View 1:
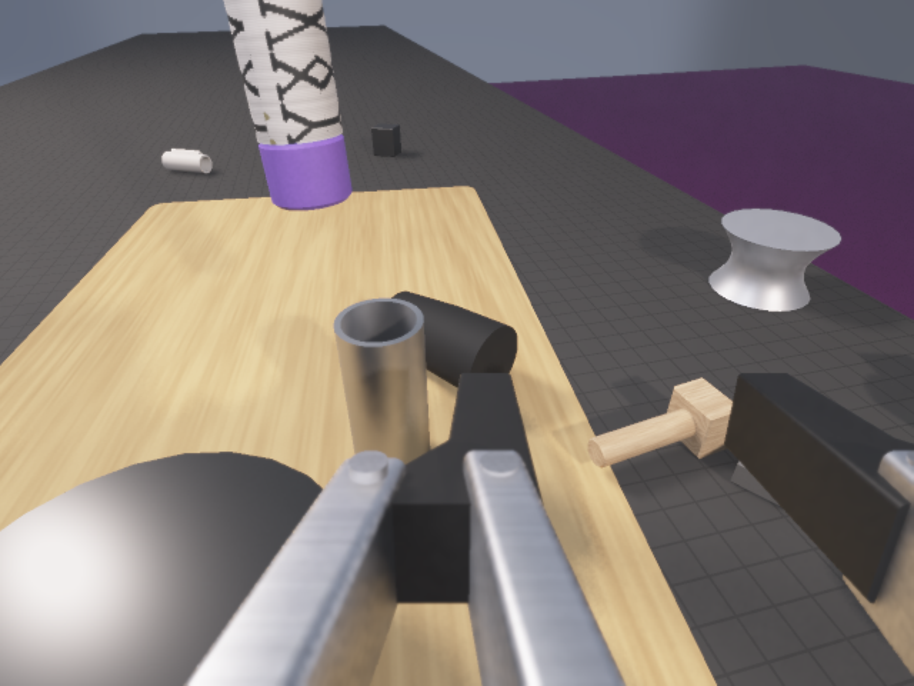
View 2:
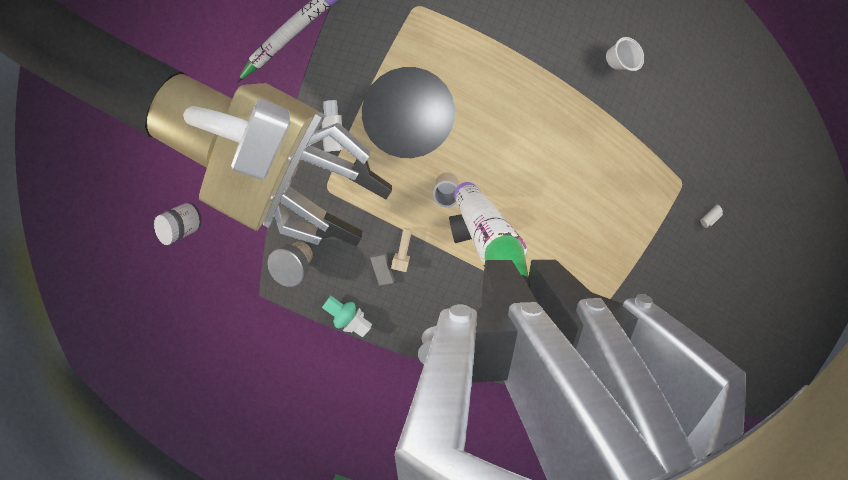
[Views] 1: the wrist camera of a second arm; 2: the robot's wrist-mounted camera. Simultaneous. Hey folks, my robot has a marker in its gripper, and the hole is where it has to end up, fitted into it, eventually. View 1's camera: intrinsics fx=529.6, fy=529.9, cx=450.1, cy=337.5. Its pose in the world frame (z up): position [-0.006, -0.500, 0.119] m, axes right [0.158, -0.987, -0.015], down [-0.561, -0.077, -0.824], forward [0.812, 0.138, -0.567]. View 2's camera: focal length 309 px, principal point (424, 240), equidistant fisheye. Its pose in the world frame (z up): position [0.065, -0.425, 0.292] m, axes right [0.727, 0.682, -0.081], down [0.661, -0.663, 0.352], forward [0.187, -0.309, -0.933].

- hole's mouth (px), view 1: (378, 320)
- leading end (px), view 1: (313, 199)
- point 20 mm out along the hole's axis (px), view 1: (370, 245)
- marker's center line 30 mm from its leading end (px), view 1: (284, 51)
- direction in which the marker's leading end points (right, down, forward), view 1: [0.06, 0.86, 0.51]
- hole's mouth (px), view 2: (446, 194)
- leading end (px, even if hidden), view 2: (466, 194)
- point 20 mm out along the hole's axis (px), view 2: (446, 199)
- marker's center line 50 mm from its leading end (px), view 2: (478, 212)
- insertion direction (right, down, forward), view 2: [0.08, -0.35, 0.93]
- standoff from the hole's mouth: 27.7 mm
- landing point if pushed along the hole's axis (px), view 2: (464, 186)
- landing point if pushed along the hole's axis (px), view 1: (330, 303)
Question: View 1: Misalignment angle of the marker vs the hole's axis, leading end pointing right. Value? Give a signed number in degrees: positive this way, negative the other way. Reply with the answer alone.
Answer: 2
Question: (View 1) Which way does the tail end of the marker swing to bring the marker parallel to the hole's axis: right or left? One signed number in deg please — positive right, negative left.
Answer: 2
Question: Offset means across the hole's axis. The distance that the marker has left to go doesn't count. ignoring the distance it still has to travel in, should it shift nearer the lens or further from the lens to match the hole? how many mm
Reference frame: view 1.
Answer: nearer the lens, 11.1 mm
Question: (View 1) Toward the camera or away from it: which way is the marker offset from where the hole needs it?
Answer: Away
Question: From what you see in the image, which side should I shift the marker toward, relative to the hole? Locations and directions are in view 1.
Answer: The right
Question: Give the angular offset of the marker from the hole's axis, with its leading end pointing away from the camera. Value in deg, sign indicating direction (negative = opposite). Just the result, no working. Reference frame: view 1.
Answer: -4
